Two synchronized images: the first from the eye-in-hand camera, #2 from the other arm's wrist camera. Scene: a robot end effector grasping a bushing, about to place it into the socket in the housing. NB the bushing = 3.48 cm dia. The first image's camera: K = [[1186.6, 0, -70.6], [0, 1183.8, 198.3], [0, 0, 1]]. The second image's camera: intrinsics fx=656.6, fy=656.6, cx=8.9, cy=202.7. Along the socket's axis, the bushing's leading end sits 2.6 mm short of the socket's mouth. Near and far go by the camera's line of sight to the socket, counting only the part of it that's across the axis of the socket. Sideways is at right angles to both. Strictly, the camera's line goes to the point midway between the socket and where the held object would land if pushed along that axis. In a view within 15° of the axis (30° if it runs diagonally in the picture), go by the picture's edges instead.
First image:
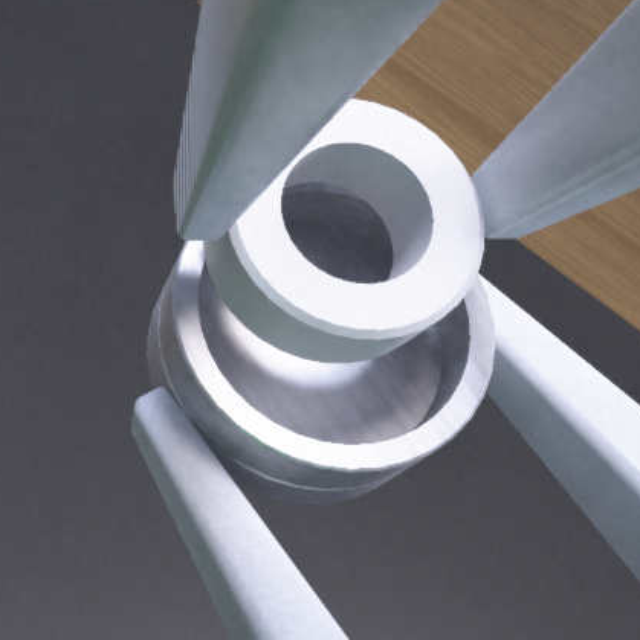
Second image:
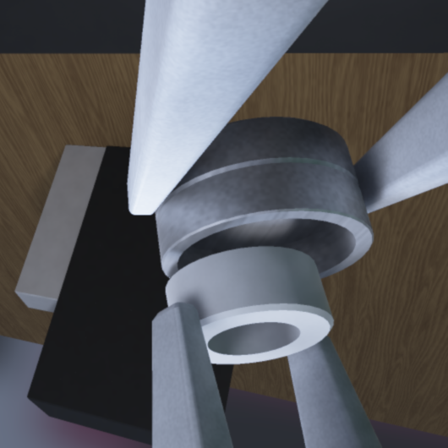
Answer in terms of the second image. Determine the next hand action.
Swing the bushing's rear end 3° left and 3° away from the camera, pivoting on its leading end. Shift the bushing 6 mm right and 7 mm toward the camera. Then guide it straight in.
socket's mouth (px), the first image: (332, 311)
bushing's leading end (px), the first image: (322, 246)
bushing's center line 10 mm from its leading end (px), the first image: (345, 223)
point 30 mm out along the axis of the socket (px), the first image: (408, 226)
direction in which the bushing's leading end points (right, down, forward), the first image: [-0.01, 0.36, 0.93]
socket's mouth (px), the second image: (263, 257)
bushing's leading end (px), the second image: (239, 281)
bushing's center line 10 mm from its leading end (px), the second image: (248, 320)
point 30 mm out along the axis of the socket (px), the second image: (290, 389)
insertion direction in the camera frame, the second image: [0.00, -0.88, 0.48]
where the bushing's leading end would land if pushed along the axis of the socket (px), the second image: (237, 271)
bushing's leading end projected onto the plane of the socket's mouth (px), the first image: (317, 253)
